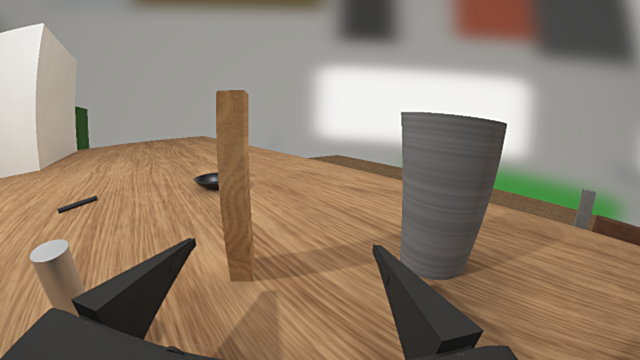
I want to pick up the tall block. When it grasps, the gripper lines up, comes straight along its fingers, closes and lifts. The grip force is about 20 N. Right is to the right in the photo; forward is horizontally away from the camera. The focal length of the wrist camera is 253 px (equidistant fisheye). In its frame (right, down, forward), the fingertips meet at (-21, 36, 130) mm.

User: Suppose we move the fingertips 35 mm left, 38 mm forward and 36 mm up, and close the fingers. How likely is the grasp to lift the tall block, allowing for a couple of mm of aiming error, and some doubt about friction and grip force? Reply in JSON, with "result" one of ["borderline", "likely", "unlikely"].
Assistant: {"result": "likely"}

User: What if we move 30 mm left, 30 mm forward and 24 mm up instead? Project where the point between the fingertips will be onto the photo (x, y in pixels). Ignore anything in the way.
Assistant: (240, 187)

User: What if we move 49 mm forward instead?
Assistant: (290, 214)
